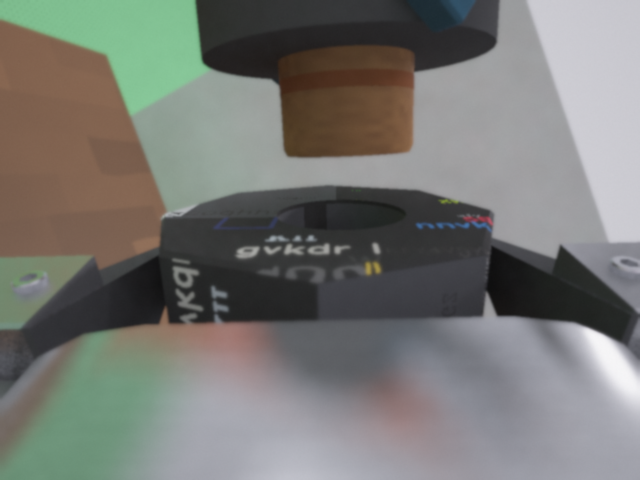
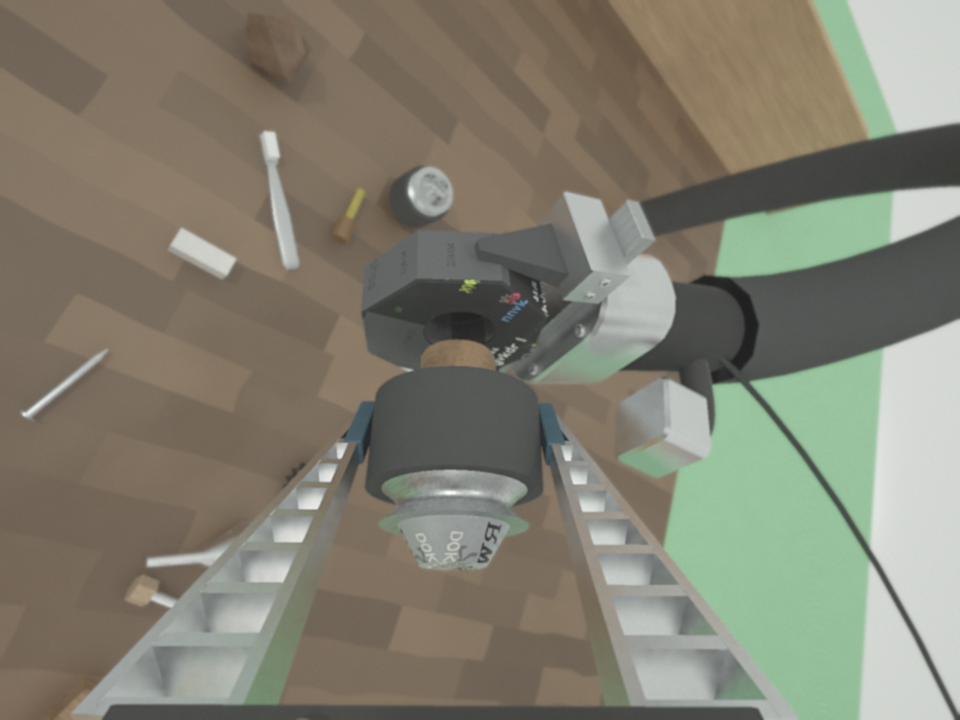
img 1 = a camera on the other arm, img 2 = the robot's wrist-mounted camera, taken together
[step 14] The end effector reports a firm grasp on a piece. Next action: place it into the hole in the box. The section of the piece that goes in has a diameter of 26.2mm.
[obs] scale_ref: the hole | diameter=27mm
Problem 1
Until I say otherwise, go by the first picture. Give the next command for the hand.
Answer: Tilt the piece's back end 3° closer to the camera, pivoting on its tip. Shift the piece 1.5 mm left and 1.8 mm closer to the camera. Then push it straight in.

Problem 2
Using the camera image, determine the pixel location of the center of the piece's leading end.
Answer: (347, 153)

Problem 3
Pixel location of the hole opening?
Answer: (340, 212)

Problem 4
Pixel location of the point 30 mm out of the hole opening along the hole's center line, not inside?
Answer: (339, 57)

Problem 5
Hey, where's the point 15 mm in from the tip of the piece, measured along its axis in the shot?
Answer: (345, 76)

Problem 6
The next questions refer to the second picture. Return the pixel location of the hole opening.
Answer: (459, 332)

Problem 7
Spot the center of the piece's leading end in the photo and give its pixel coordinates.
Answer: (458, 358)

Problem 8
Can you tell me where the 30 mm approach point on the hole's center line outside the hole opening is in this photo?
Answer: (462, 407)

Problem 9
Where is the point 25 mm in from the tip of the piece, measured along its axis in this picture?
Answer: (456, 424)

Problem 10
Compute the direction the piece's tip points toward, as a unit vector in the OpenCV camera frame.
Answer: [0.01, -0.86, 0.51]

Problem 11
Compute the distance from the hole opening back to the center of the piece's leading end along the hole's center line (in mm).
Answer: 12.0

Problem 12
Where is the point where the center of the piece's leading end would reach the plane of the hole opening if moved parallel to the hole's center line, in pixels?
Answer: (457, 329)

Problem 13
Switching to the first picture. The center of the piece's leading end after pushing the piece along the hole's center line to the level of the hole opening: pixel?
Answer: (347, 210)

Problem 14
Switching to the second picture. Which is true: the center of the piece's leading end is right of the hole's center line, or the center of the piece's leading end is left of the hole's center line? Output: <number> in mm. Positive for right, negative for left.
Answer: -0.9

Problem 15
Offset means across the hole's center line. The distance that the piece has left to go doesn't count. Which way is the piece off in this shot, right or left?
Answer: It's off to the left.

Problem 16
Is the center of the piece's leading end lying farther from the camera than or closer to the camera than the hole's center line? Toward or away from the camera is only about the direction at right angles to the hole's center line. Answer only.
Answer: Closer

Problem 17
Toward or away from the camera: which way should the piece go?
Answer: Away from the camera
